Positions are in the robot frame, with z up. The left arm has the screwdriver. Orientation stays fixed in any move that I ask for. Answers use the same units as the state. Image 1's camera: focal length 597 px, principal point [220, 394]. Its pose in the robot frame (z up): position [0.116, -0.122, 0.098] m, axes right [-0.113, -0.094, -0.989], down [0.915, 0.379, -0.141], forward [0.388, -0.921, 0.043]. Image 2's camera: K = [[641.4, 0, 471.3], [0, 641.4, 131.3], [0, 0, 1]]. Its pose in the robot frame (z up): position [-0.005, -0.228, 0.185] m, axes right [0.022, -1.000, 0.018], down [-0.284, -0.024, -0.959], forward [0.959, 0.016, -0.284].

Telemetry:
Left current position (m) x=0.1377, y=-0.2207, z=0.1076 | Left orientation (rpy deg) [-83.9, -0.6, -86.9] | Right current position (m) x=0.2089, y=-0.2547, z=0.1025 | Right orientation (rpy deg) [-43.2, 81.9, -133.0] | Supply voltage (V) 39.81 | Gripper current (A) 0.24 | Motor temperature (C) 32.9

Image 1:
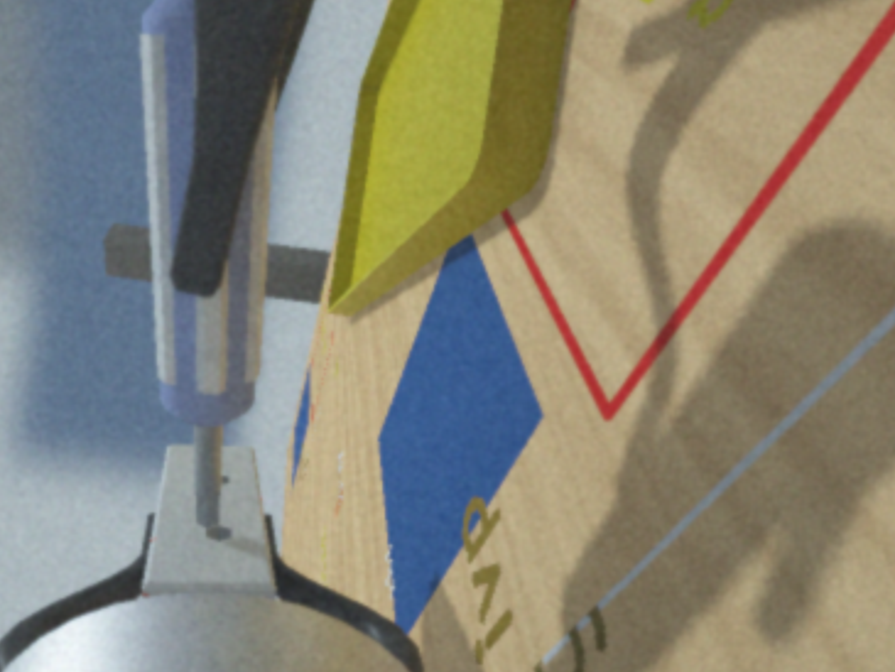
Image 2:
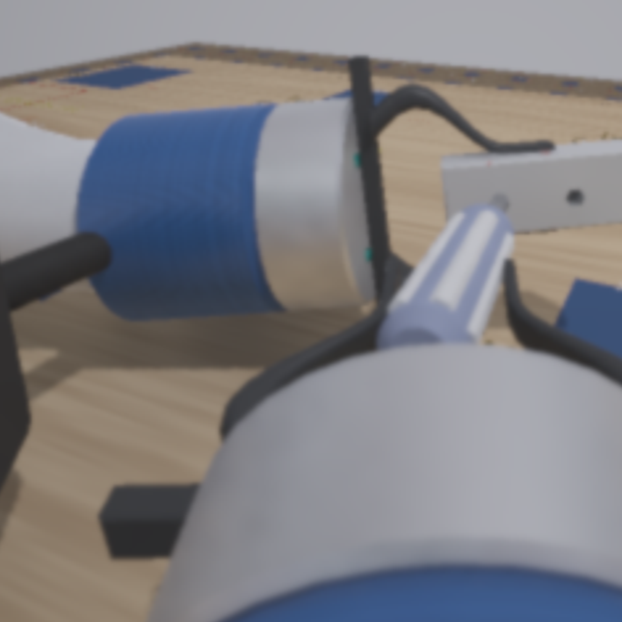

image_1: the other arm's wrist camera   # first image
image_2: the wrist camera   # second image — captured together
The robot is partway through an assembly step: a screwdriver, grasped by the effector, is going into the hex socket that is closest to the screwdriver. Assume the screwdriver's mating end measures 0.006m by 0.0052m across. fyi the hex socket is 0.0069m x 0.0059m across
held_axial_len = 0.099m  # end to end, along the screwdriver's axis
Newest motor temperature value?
32.9 C
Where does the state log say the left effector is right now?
x=0.1377, y=-0.2207, z=0.1076
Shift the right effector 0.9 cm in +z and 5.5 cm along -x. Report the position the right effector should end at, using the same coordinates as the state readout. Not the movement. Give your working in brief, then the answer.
Now at x=0.2089, y=-0.2547, z=0.1025
Move by x=-0.0550, y=0.0000, z=0.0090
x: 0.2089 - 0.0550 = 0.1539
y: -0.2547 + 0.0000 = -0.2547
z: 0.1025 + 0.0090 = 0.1115
Answer: x=0.1539, y=-0.2547, z=0.1115
